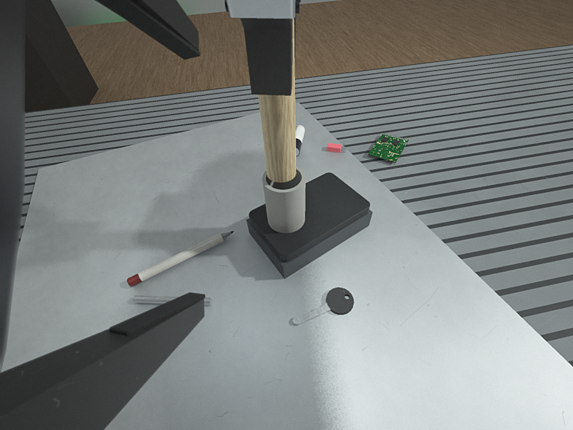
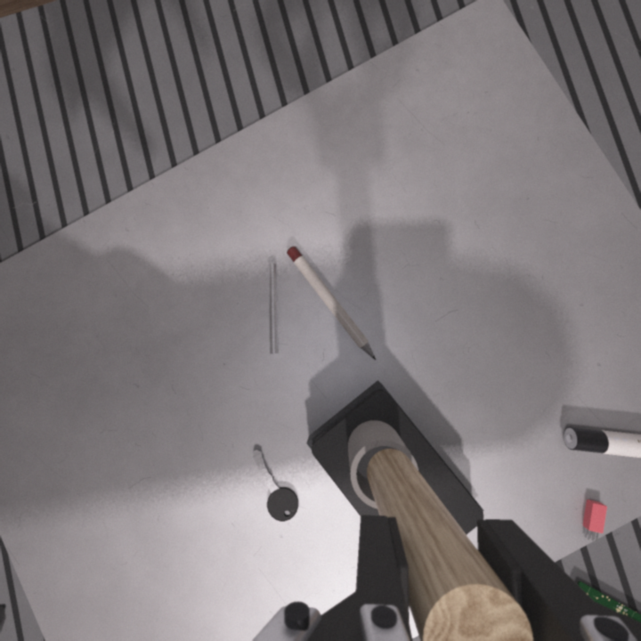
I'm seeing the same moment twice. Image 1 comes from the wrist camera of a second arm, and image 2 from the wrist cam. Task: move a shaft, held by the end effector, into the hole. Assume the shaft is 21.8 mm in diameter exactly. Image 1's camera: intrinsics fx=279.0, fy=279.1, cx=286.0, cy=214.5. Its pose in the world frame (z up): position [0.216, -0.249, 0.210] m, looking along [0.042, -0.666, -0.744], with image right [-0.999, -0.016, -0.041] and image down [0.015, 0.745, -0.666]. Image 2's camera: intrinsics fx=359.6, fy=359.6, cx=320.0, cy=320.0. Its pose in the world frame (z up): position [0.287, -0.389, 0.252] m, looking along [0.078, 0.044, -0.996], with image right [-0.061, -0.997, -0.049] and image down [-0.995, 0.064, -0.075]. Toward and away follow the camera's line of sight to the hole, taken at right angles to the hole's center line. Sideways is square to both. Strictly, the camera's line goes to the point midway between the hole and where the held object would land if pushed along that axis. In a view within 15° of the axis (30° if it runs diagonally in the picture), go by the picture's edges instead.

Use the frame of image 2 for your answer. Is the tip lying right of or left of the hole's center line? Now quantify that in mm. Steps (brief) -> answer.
Tip at [390, 472], hole at [384, 474]
Gap along the axis ≈ 2.2 mm
Pushed straight in, it lands at [389, 470]
Its miss has a component of 6.2 px right
Scale that way ≈ 2.12 px/mm
Offset = 6.2 / 2.12 = 2.9 mm
Final answer: right, 2.9 mm

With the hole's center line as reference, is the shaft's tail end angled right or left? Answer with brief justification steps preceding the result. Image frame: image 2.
Tip at [390, 472]
50 mm back along its center line: [417, 525]
If it were straight, that would be at [412, 525]
The difference has a component of 5.1 px right
At about 3.05 px/mm, that's 5.1 / 3.05 = 1.7 mm
Its tail end leans asin(1.7 / 50) = 2° that way, so its tip points left
Final answer: right

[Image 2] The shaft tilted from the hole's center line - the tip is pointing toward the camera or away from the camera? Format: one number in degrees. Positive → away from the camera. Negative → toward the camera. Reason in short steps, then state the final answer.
If it were straight, the shaft would be seen about 20° from end-on
It's seen about 21° from end-on
Its tail end leans 21 - 20 = 1° away from the camera, so its tip points toward the camera
Final answer: -1

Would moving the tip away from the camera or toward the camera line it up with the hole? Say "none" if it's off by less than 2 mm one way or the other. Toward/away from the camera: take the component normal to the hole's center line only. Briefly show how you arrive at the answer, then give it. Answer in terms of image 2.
Image 2: tip at [390, 472], hole at [384, 474]
Image 1: tip at [281, 173], hole at [283, 177]
Let g be the gap along the axis, d the offset away from image 2's camera, and s the offset to the right in image 2
s ≈ 2.9 mm
In image 2 it looks -0.1 mm out along the axis: 0.34 g + 0.94 d - 0.02 s = -0.1
In image 1 it looks 3.4 mm out along the axis: 0.76 g + 0.16 d + 0.63 s = 3.4
Solving: g = 2.3 mm, d = -0.9 mm
Final answer: none
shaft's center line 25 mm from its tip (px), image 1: [279, 143]
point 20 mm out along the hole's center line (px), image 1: [282, 155]
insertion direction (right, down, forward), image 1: [0.04, 0.67, 0.74]
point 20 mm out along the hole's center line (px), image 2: [390, 491]
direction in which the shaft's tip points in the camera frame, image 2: [0.01, 0.07, 1.00]
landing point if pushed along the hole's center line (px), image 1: [281, 175]
